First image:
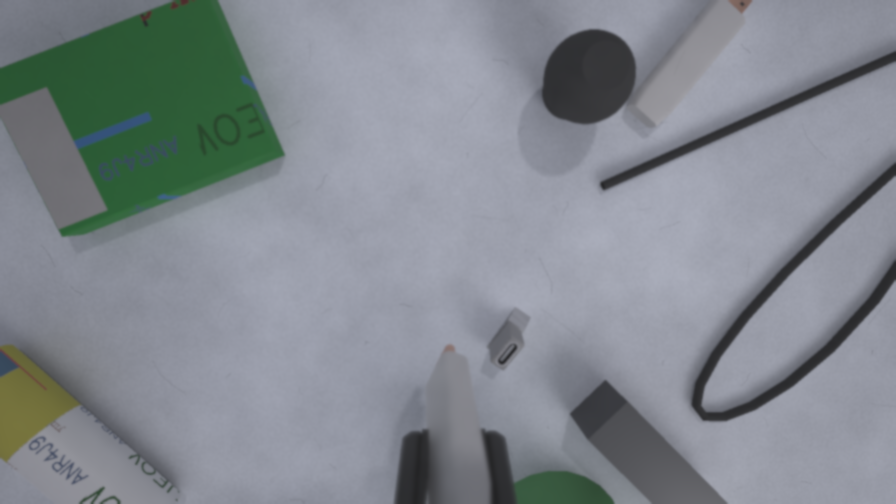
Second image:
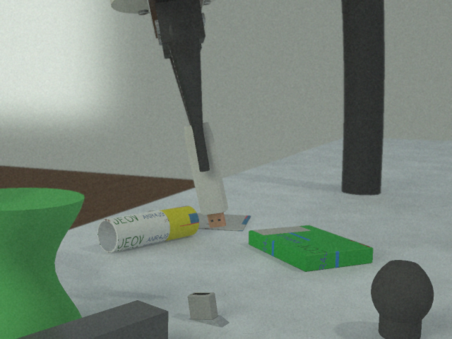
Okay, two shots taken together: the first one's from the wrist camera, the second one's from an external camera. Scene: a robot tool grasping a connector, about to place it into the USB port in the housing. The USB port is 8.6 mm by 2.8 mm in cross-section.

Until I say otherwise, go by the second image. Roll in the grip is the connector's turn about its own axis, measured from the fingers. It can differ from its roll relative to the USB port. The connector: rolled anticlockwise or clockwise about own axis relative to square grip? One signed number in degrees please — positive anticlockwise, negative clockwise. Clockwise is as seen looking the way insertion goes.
-25
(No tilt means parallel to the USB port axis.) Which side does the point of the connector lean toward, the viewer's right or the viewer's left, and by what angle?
The viewer's right, 4°
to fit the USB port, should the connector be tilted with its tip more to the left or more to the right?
left
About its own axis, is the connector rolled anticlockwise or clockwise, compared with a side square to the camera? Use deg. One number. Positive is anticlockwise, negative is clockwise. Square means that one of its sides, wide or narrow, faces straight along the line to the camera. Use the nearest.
-23
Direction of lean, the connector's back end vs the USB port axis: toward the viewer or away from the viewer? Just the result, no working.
Toward
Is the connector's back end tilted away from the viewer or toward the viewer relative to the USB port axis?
Toward
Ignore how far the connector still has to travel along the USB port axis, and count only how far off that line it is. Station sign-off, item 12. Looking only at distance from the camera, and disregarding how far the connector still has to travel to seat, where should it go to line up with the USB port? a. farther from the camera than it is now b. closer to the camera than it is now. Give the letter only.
b
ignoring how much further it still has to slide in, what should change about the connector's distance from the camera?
make it closer
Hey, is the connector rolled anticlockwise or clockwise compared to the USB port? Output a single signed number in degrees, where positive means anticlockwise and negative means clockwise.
10
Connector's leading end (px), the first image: (444, 357)
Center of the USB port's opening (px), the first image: (507, 354)
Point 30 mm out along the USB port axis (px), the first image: (517, 412)
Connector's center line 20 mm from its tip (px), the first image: (449, 409)
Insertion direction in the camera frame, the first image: [0.05, -0.26, 0.96]
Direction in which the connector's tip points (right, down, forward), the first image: [-0.06, -0.33, 0.94]
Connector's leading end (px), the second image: (218, 226)
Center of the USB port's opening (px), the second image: (201, 293)
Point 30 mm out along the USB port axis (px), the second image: (191, 225)
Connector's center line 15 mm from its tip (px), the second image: (211, 195)
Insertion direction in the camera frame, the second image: [0.14, 0.99, 0.03]
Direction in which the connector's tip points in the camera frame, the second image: [0.20, 0.97, 0.14]
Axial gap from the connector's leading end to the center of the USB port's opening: 26 mm
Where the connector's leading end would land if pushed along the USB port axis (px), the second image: (225, 281)
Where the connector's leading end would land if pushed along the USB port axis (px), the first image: (449, 316)
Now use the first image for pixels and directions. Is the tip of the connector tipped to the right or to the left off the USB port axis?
Left
